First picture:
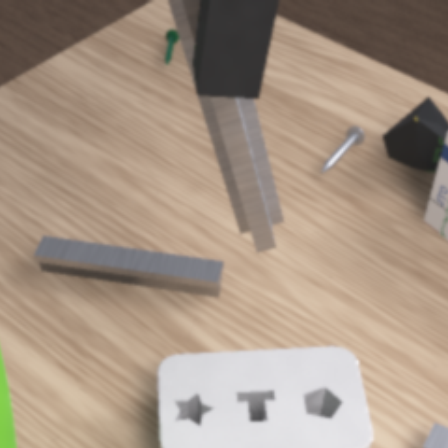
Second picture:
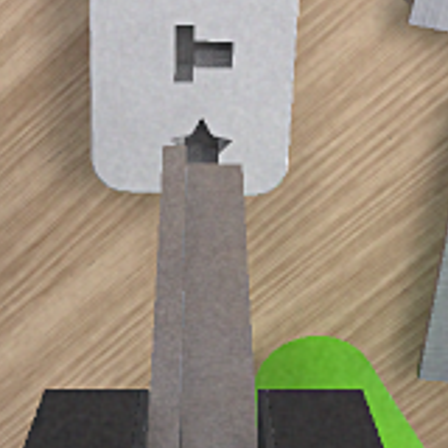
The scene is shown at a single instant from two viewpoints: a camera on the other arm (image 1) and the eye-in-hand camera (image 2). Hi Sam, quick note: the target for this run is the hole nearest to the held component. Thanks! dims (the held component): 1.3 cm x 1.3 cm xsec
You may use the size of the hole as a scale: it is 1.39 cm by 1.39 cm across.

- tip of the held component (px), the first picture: (263, 234)
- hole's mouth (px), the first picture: (256, 406)
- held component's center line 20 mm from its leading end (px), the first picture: (248, 180)
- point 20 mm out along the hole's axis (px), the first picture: (259, 370)
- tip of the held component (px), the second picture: (203, 178)
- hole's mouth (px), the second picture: (203, 54)
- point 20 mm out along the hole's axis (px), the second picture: (203, 75)
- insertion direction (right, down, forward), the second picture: [0.00, -0.40, 0.92]
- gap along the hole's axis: 81 mm
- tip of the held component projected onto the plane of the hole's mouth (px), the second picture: (203, 63)
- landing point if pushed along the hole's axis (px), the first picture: (250, 406)
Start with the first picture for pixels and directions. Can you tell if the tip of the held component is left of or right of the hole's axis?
left
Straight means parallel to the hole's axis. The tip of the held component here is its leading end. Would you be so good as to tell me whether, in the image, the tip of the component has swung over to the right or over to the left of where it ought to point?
It has swung 15° over to the right.
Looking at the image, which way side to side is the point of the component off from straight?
Right
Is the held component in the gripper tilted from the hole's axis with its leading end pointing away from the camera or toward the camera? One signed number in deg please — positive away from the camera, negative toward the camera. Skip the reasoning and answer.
+3
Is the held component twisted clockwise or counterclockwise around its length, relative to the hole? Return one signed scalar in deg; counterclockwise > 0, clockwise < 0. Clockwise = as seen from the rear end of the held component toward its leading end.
+2
